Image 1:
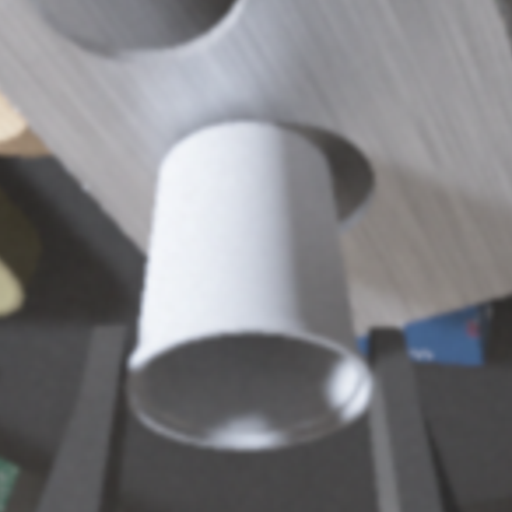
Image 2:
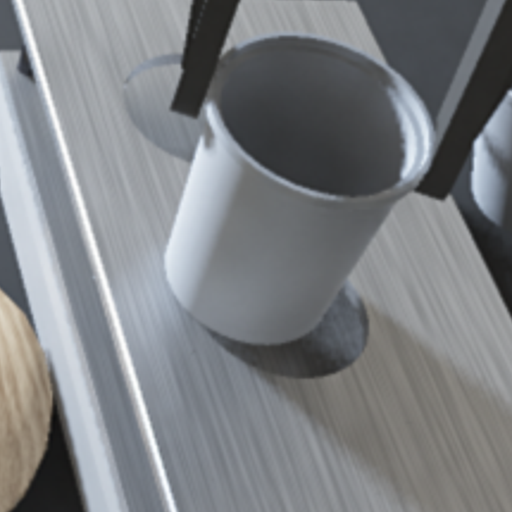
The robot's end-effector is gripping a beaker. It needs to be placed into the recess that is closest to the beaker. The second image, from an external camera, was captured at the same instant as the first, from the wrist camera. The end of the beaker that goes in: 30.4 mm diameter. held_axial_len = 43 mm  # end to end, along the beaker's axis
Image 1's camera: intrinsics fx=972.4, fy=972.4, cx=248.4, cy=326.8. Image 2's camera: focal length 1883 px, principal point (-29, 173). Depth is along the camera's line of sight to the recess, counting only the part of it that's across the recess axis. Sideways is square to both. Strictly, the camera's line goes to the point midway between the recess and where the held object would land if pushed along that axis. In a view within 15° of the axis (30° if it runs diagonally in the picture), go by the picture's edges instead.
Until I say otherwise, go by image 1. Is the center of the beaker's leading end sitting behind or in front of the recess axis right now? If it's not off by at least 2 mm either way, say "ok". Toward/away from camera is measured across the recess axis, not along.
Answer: In front
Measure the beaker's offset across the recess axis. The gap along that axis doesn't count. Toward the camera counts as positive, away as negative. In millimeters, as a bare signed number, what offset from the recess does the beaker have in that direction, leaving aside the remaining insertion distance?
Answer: 3.4
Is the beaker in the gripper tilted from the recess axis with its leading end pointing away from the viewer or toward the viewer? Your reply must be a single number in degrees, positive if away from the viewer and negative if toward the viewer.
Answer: -3.1
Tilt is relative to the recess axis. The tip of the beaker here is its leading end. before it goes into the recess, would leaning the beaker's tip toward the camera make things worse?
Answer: yes
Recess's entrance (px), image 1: (284, 191)
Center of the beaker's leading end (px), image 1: (245, 183)
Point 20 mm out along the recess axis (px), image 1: (287, 277)
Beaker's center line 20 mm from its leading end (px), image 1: (247, 274)
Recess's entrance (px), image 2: (279, 305)
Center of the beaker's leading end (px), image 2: (246, 277)
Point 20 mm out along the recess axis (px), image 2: (314, 229)
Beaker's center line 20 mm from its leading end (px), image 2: (280, 205)
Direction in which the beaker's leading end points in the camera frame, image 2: [-0.18, 0.66, 0.72]
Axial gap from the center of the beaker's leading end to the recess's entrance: 1.0 mm
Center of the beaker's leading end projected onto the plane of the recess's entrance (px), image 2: (245, 280)
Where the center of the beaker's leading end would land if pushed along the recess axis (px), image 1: (245, 179)
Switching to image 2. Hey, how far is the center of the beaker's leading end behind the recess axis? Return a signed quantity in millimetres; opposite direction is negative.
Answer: 2.3
